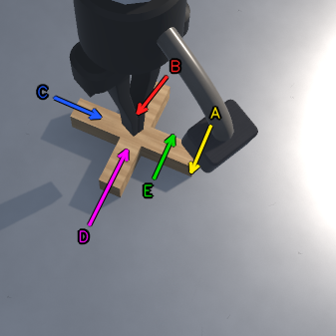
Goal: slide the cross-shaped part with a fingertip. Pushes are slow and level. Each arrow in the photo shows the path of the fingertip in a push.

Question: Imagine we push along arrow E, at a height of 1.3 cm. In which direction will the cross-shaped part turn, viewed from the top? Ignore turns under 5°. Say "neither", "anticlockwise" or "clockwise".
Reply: anticlockwise
